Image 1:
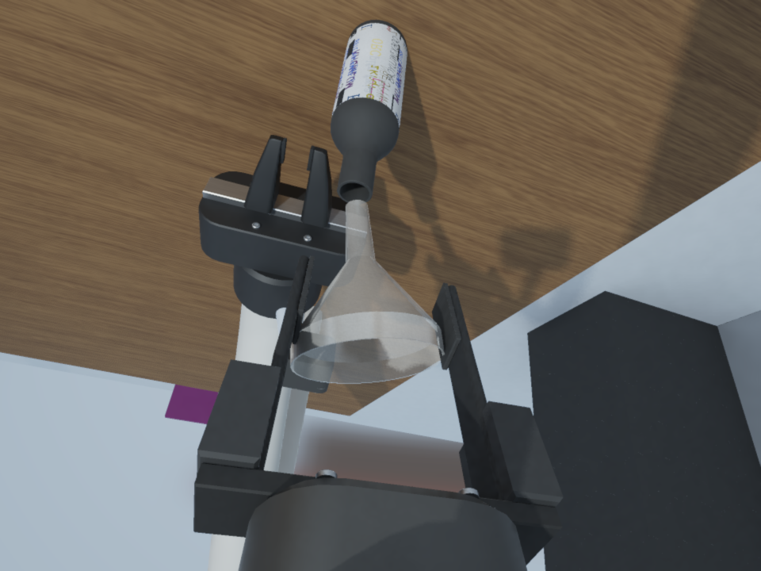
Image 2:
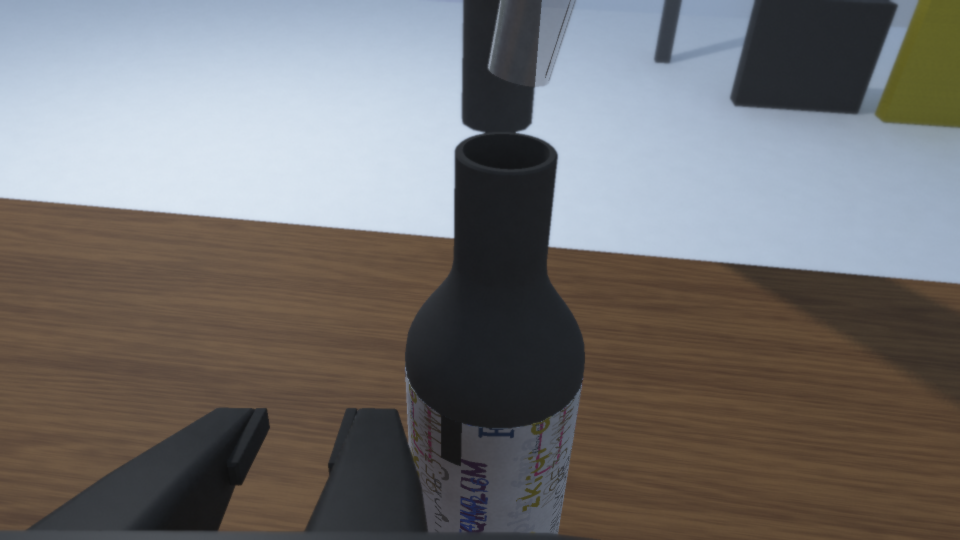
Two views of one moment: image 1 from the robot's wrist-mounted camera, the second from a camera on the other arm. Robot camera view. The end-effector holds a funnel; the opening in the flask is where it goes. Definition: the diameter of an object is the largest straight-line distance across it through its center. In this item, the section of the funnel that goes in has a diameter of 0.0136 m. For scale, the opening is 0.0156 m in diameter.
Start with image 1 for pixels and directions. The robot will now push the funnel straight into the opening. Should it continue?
Not yet. Tilt the funnel's back end 11° to the left, pivoting on its leading end. Shift the funnel 2.1 mm to the left and 4.6 mm away from the viewer. Then slide it straight in.
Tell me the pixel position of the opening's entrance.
[354, 193]
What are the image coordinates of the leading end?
[356, 206]
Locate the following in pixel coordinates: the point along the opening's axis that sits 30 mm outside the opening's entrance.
[347, 240]
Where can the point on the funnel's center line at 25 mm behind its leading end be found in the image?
[359, 249]
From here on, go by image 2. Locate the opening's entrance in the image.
[506, 150]
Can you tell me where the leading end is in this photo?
[518, 74]
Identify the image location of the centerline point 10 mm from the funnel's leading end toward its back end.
[533, 15]
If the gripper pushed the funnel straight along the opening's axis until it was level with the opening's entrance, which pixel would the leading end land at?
[514, 140]
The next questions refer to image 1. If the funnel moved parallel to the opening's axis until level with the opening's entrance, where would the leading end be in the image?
[359, 188]
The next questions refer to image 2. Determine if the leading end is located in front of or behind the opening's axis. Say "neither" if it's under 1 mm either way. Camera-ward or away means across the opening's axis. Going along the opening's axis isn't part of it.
Behind
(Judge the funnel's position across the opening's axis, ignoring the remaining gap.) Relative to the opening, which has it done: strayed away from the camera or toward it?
away
